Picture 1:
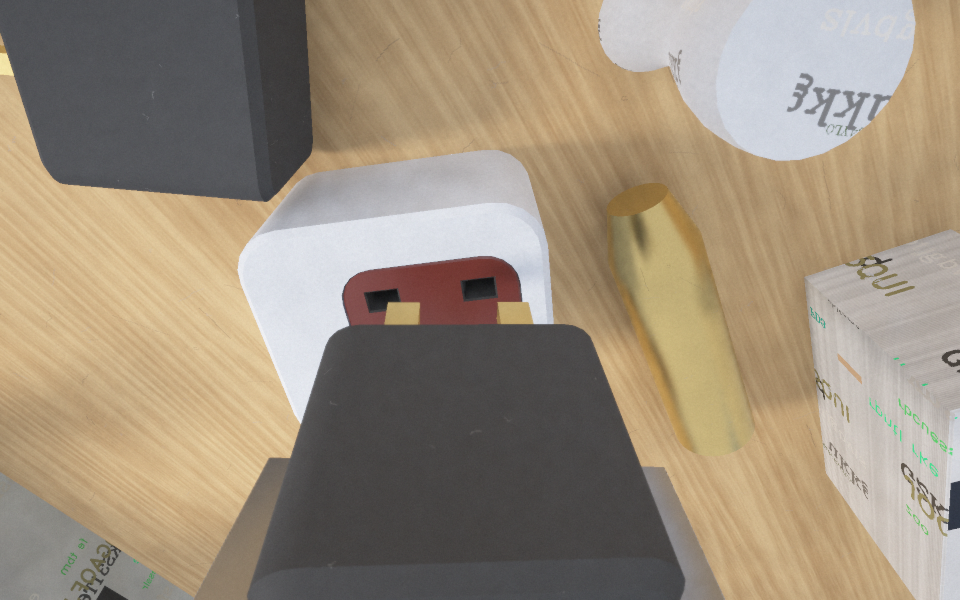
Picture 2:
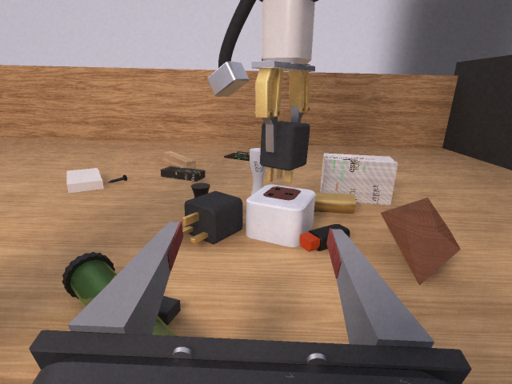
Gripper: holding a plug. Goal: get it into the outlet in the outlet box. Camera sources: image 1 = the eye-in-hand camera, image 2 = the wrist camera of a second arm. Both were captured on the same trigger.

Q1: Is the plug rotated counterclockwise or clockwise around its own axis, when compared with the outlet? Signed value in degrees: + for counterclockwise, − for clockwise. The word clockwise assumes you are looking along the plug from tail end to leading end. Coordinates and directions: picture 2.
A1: -9
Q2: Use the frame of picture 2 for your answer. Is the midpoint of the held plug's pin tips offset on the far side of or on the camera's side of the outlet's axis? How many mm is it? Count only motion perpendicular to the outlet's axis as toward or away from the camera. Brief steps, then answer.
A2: Picture 2: leading end at [282, 181], outlet at [282, 192]
Picture 1: leading end at [458, 346], outlet at [438, 329]
Let g be the gap along the axis, d the offset away from picture 2's camera, and s the offset to the right in picture 2
s ≈ -1.1 mm
In picture 2 it looks 13.2 mm out along the axis: 0.95 g + 0.32 d = 13.2
In picture 1 it looks 4.6 mm across the axis (right is positive): 0.85 d + 0.53 s = 4.6
Solving: g = 11.8 mm, d = 6.1 mm
Final answer: 6.1 mm to the far side
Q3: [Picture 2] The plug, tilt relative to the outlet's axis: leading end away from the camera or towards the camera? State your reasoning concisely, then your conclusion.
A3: If it were straight, the plug would be seen about 73° from end-on
It's seen about 75° from end-on
Its tail end leans 75 - 73 = 2° away from the camera, so its leading end points towards the camera
Final answer: Towards
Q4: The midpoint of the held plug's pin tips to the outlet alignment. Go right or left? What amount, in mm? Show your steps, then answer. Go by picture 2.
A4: Leading end at [282, 181], outlet at [282, 192]
Gap along the axis ≈ 11.9 mm
Pushed straight in, it lands at [281, 191]
Its miss has a component of 0.9 px left
Scale that way ≈ 0.89 px/mm
Offset = 0.9 / 0.89 = 1.0 mm
Final answer: 1.0 mm right
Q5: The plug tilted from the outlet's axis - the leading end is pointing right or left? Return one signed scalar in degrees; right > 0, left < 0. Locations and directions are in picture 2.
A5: -1
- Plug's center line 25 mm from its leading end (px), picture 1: [461, 432]
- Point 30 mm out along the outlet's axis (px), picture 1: [430, 419]
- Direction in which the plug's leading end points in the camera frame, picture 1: [-0.05, -0.52, 0.85]
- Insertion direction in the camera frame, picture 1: [-0.02, -0.52, 0.86]
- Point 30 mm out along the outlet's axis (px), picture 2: [283, 166]
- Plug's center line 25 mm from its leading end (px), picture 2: [283, 159]
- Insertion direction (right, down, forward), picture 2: [-0.02, 0.95, 0.32]
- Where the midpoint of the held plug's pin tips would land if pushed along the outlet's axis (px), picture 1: [459, 316]
